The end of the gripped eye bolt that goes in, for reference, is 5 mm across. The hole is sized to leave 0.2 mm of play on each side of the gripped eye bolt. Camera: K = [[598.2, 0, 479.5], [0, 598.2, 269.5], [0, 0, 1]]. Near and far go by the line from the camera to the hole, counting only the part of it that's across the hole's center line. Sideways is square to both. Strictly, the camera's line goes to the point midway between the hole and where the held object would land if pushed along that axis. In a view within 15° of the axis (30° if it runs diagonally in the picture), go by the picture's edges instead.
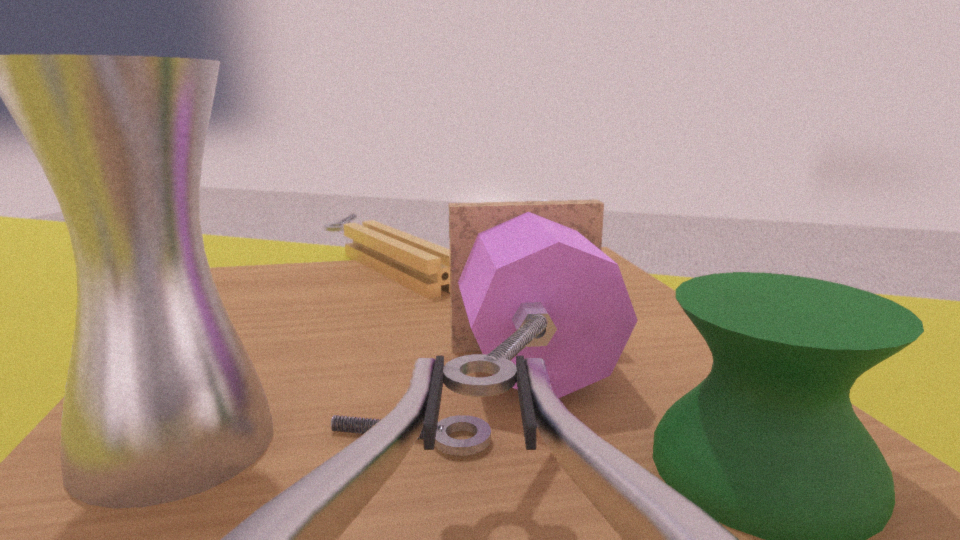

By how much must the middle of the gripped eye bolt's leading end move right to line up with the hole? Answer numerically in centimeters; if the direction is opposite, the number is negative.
-0.2

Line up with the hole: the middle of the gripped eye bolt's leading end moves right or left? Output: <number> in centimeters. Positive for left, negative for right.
0.2

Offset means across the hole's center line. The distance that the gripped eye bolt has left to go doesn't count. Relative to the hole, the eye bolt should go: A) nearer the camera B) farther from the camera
B

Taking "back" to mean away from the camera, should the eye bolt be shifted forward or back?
back

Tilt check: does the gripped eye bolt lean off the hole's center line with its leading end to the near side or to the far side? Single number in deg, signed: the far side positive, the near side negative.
19.1

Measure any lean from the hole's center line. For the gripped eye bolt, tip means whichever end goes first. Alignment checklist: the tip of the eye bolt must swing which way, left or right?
left

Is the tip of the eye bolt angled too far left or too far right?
Too far right
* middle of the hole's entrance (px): (537, 330)
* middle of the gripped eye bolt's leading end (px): (539, 322)
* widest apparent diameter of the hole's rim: 18 px
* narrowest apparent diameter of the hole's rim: 16 px
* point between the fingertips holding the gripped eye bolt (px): (479, 365)
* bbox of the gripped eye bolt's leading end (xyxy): [532, 314, 547, 329]
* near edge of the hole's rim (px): (533, 323)
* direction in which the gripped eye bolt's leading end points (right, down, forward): [0.44, -0.23, 0.87]
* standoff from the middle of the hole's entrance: 0.1 cm
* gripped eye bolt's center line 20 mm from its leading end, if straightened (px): (556, 350)
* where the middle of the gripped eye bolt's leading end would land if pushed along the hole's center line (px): (538, 320)
